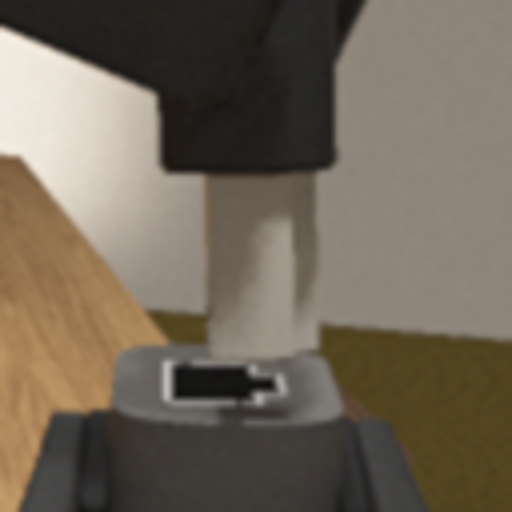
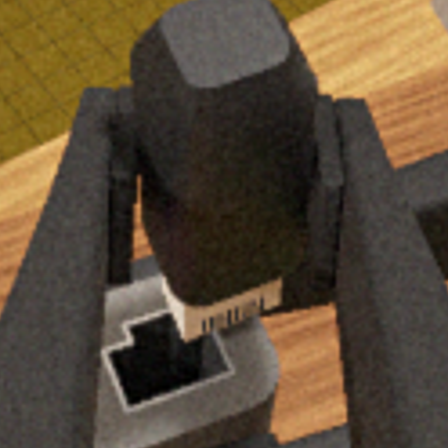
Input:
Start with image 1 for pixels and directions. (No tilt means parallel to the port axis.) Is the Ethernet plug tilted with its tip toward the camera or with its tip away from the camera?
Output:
It's tilted 4° with its tip toward the camera.
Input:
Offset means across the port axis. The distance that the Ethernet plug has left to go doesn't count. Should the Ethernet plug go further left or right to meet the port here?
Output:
left
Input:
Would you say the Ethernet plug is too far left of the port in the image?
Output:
No
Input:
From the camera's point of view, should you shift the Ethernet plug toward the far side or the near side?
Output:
The far side
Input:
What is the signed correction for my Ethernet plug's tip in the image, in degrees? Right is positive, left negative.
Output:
-3°
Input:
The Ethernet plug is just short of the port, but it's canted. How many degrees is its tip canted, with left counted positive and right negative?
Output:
-3°
